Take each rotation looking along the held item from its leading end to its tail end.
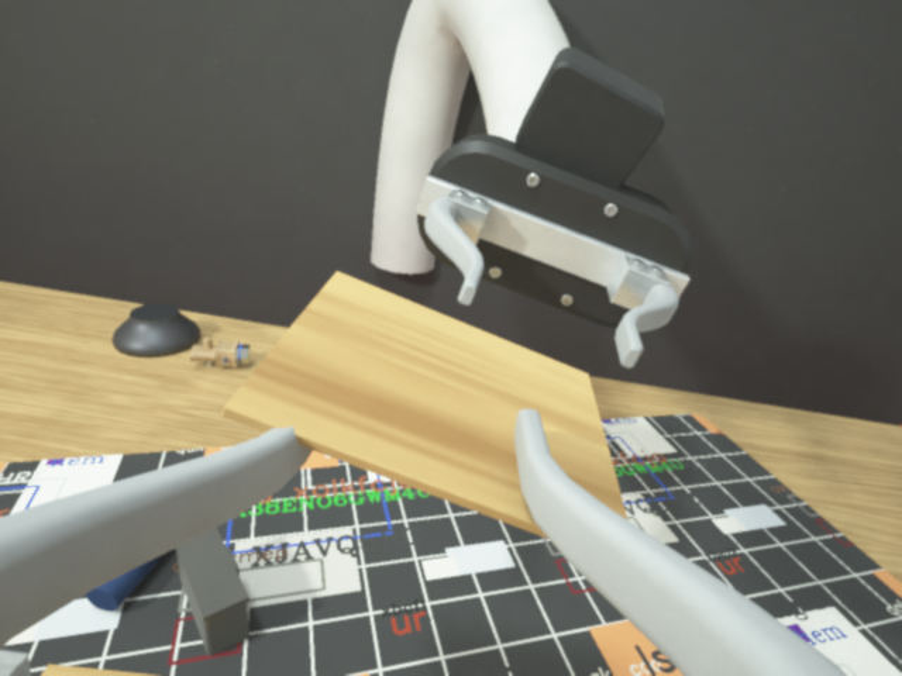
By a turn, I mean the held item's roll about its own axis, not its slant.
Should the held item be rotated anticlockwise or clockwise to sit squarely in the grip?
clockwise

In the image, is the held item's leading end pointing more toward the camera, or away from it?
away

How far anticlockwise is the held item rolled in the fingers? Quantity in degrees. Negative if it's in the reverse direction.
16
